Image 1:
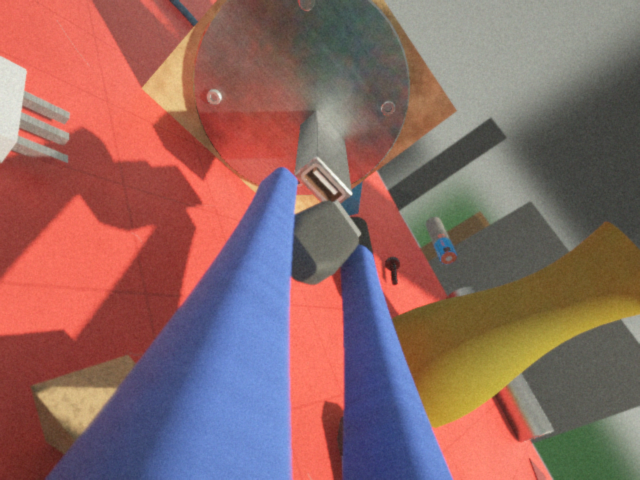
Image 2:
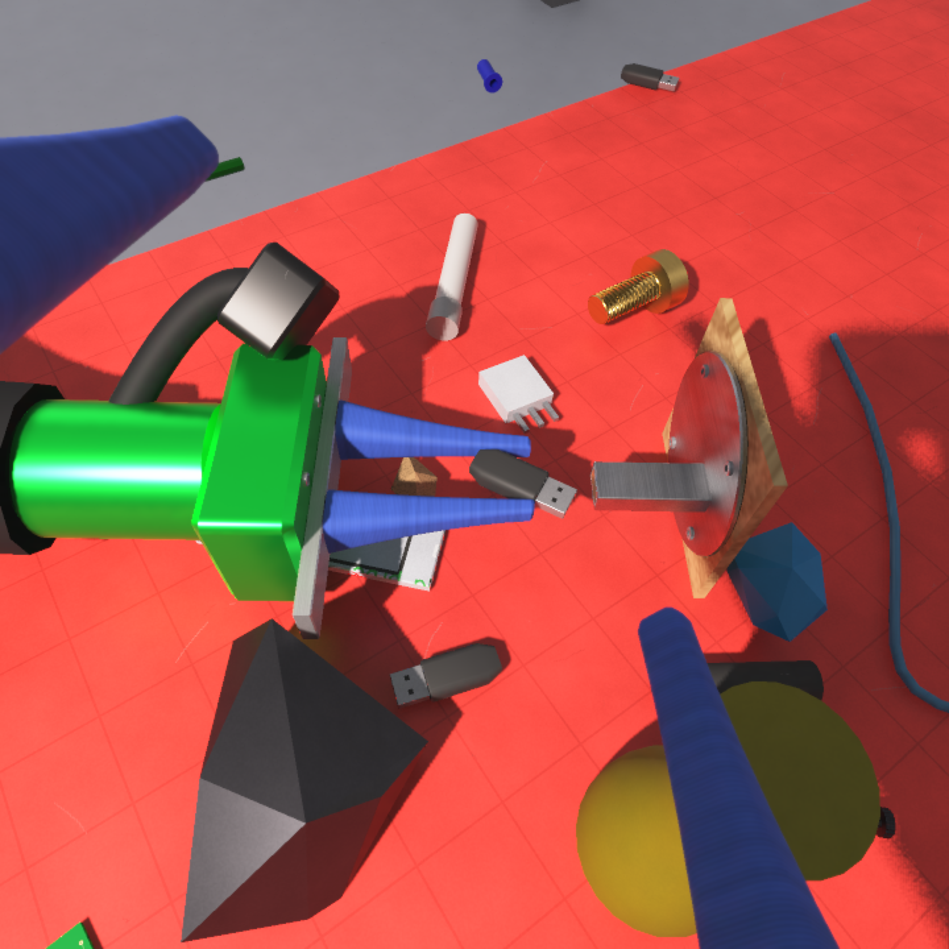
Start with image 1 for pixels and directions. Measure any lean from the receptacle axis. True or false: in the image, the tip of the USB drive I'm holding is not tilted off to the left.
True

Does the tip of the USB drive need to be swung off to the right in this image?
No.

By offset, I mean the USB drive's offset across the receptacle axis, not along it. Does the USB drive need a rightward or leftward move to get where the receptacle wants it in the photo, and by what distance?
Leftward, 5 mm

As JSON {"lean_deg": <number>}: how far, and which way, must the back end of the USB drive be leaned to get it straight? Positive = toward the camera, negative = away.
{"lean_deg": -23}

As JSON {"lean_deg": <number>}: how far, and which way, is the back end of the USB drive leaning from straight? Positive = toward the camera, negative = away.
{"lean_deg": 23}

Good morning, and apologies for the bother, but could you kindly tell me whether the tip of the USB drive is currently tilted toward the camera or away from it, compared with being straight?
Away

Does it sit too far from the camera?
Yes.
